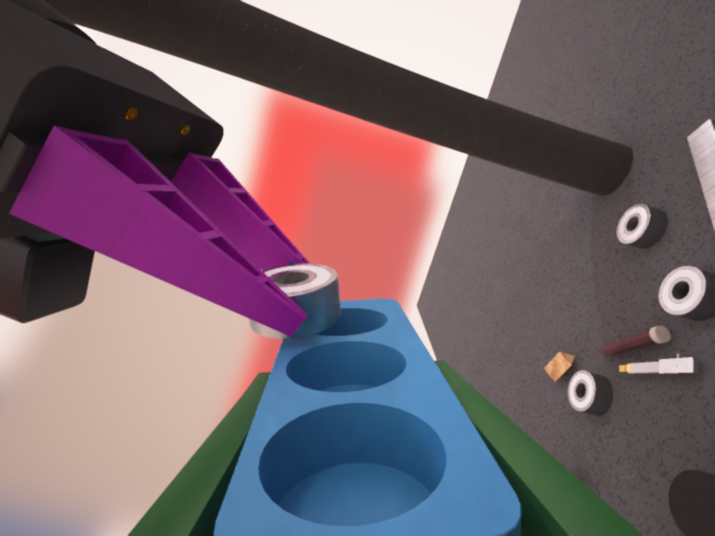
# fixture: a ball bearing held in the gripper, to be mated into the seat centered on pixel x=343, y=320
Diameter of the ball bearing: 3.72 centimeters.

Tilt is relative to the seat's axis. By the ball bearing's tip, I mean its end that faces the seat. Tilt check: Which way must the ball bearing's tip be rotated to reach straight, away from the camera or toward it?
The tip must be rotated 8° toward the camera.
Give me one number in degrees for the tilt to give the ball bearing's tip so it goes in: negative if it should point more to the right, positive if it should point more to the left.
+2°
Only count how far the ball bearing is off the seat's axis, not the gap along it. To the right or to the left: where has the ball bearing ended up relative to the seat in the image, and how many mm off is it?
To the left, 19 mm
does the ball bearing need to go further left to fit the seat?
no
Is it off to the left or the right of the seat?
left
